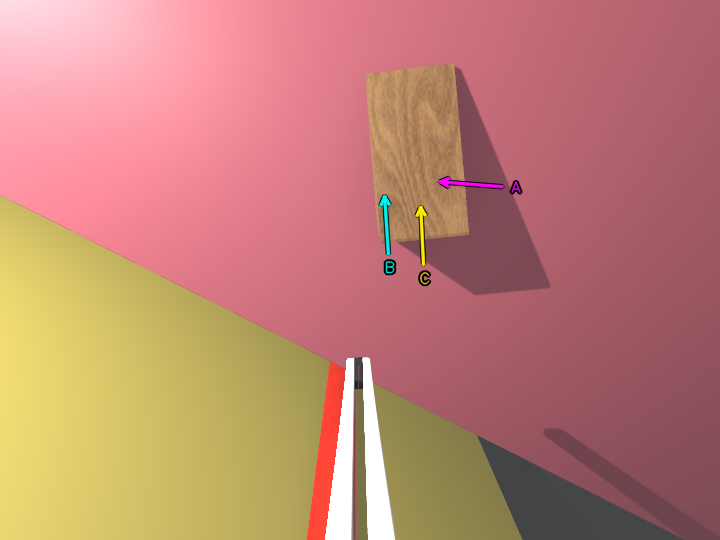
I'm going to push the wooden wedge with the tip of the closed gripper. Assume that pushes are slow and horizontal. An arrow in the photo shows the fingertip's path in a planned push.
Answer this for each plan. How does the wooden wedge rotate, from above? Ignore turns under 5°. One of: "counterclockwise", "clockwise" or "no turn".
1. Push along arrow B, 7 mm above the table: clockwise
